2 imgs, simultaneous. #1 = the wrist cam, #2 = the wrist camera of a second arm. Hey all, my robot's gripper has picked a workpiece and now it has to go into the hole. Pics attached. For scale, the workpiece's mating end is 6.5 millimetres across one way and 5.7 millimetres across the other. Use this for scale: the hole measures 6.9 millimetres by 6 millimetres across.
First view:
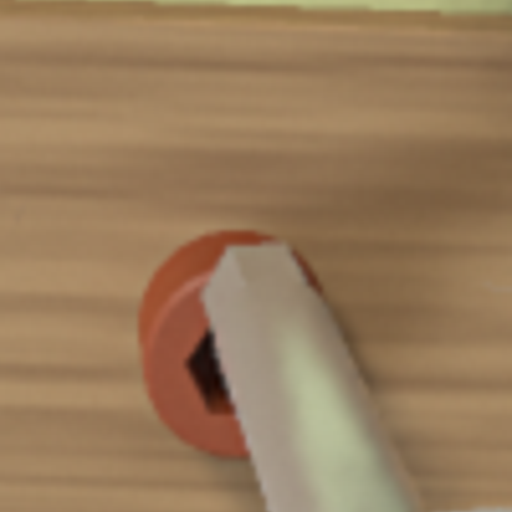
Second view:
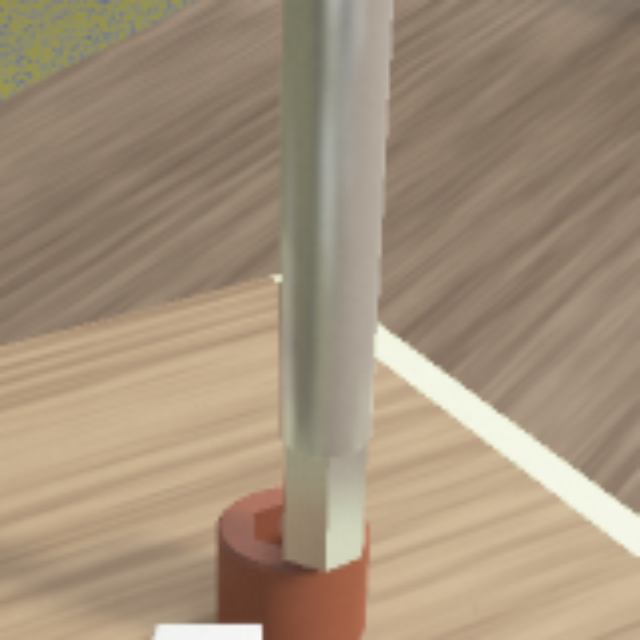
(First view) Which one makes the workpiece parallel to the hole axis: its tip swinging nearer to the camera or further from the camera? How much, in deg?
Nearer, 1 deg
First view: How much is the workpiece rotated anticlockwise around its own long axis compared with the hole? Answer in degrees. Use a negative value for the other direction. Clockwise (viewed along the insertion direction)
3
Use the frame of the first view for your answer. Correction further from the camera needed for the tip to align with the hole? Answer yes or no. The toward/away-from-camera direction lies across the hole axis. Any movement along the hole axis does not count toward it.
Yes
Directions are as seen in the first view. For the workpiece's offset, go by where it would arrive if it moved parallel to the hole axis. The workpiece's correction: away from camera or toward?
Away from the camera.
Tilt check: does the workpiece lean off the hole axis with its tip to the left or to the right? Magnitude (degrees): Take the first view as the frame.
Left, 2 deg
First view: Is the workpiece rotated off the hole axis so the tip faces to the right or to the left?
Left
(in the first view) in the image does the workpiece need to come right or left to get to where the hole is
left
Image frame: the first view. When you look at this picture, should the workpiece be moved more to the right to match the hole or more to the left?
left
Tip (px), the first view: (256, 292)
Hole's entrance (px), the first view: (242, 365)
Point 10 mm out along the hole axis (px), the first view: (254, 415)
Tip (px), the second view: (321, 549)
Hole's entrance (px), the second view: (293, 525)
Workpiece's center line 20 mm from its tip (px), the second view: (328, 300)
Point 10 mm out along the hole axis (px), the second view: (296, 407)
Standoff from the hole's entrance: 0.7 mm
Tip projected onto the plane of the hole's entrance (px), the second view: (320, 557)
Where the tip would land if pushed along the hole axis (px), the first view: (255, 288)
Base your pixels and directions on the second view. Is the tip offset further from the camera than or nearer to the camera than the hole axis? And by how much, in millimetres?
Nearer, 4.1 mm
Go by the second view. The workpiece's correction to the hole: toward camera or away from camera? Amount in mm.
Away from camera, 4.1 mm.
